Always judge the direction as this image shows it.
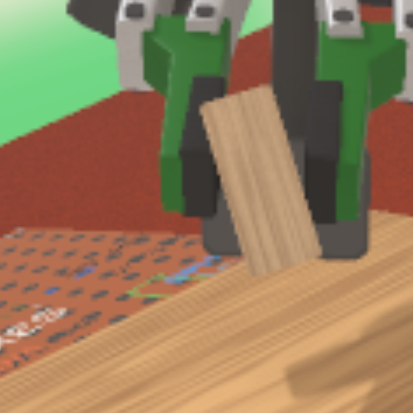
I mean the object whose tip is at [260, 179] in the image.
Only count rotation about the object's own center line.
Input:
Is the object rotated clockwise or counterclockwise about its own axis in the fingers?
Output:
counterclockwise
